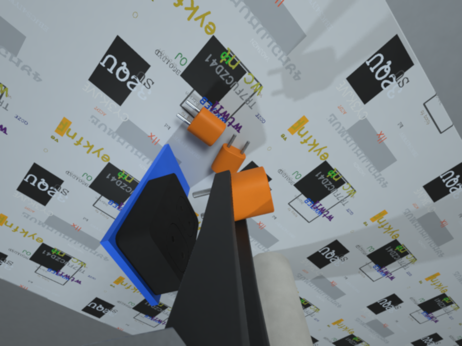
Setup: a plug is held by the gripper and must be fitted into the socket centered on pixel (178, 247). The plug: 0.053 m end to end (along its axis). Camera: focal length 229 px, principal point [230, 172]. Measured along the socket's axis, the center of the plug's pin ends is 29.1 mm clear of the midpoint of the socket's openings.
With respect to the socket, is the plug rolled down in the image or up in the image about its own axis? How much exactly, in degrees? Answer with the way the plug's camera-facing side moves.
2 deg up
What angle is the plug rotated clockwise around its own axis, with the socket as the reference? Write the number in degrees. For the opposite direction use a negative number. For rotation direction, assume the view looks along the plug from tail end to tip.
+2
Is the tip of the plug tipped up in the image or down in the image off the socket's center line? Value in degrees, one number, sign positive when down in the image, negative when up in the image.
-1
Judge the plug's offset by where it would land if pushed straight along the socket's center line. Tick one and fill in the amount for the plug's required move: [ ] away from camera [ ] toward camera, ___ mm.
Away from camera, 18.5 mm
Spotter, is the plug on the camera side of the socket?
Yes
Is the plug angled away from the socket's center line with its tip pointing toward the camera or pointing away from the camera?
Toward
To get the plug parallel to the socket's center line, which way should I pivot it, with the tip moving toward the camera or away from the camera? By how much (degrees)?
4 deg away
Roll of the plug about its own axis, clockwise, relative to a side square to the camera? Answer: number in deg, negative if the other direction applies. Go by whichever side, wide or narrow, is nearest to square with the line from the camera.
-32
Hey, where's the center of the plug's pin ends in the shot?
[197, 206]
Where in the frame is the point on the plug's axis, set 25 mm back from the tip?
[230, 198]
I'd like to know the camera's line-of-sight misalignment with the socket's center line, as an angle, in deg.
66
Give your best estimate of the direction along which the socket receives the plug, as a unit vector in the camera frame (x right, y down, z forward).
[-0.95, 0.27, 0.14]
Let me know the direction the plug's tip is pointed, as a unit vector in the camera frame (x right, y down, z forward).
[-0.97, 0.24, 0.08]
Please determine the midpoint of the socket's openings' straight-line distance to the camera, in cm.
19.8 cm
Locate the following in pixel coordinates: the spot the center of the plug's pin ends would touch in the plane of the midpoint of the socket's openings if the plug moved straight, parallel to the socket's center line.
[161, 215]
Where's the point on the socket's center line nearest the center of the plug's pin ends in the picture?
[212, 238]
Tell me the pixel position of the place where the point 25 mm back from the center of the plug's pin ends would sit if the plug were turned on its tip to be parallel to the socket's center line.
[230, 197]
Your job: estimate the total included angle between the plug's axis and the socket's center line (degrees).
4
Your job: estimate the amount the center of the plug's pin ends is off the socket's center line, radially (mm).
32.3
